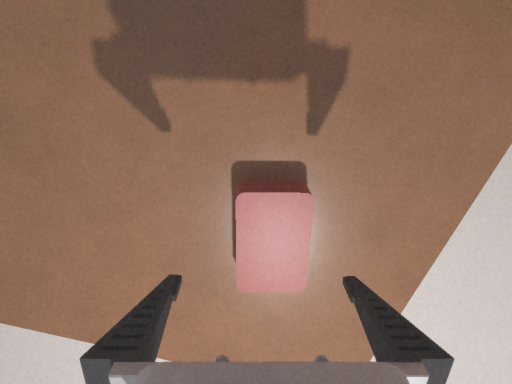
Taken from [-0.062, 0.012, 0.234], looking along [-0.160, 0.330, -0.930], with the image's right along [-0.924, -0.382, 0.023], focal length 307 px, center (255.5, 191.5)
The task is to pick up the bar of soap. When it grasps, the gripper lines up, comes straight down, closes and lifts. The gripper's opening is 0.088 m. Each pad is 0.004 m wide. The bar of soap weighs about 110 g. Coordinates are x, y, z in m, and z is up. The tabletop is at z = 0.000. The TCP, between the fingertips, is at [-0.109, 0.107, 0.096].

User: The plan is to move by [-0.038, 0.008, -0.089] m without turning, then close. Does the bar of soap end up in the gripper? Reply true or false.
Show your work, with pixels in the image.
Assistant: Open fingertips: [244, 232] and [347, 233]
Their height above the table: 0.007 m
Way in: a finger hits the bar of soap at [241, 242].
Answer: false

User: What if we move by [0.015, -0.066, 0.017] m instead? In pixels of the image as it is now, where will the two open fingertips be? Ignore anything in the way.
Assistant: [187, 169] and [397, 174]

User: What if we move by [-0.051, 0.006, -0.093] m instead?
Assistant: [259, 233] and [360, 235]
